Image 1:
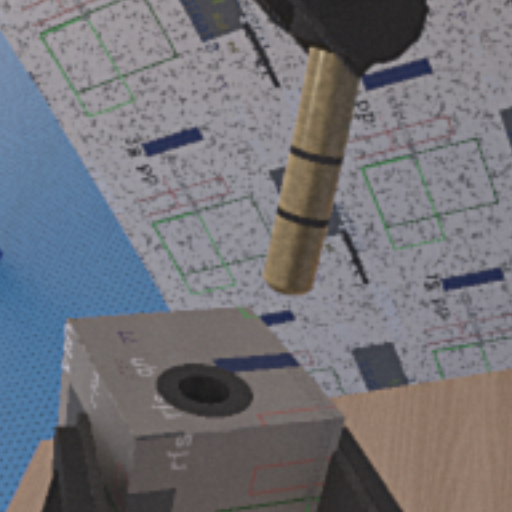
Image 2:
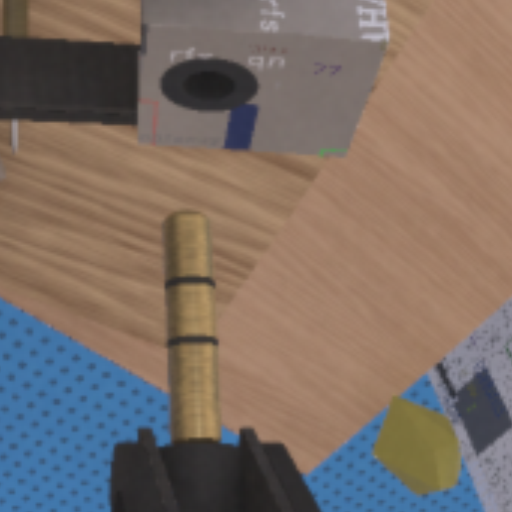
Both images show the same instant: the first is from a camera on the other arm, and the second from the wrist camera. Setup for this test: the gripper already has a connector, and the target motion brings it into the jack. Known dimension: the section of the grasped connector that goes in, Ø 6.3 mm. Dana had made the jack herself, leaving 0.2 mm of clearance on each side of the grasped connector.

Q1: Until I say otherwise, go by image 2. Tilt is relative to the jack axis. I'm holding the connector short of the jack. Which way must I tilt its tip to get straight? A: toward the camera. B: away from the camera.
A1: B
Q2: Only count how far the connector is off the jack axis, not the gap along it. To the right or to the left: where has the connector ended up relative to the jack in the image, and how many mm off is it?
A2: To the left, 2.8 mm
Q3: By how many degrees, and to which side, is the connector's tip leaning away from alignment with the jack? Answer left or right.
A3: 4 degrees, left
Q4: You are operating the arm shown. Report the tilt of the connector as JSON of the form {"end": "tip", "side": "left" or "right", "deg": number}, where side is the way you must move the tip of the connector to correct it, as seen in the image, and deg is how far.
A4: {"end": "tip", "side": "right", "deg": 4}
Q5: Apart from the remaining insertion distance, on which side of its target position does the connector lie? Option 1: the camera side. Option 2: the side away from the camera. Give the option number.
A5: 2
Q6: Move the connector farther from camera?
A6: No
